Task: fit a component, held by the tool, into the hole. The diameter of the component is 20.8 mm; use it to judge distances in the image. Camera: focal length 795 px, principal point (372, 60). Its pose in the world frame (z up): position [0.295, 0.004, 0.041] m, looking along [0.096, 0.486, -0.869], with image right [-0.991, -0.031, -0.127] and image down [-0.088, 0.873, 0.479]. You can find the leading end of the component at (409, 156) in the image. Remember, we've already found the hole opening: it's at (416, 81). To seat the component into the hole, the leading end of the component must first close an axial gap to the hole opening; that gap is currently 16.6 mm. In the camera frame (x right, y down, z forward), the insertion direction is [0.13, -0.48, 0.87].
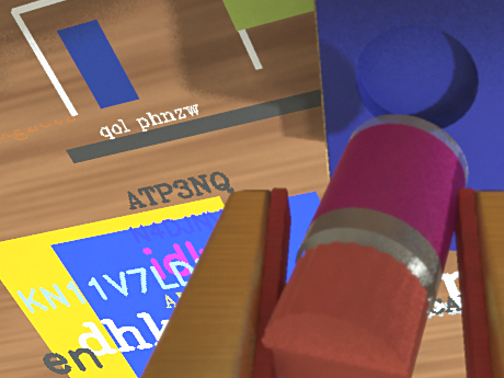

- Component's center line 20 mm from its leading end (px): (378, 242)
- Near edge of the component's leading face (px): (414, 118)
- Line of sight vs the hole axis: 30 degrees
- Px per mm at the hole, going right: 5.4
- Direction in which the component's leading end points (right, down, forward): [0.27, -0.55, 0.79]
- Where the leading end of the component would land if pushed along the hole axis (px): (416, 104)
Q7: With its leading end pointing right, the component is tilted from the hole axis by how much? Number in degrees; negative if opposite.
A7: 8
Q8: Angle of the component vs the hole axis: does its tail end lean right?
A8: No
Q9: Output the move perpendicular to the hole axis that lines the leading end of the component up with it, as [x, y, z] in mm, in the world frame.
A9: [0.4, -5.1, 0.0]
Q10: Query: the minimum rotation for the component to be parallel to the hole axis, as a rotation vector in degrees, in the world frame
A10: [6, -8, 0]
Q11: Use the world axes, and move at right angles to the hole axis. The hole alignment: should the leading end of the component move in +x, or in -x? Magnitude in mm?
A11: +x, 0.4 mm
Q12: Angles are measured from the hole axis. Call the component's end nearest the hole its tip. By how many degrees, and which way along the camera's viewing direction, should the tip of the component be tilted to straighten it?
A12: 6° away from the camera
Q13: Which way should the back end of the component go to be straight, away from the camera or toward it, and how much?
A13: Toward the camera, 6 degrees.
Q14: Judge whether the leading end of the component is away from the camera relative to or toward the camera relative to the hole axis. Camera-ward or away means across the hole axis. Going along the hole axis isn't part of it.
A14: Away
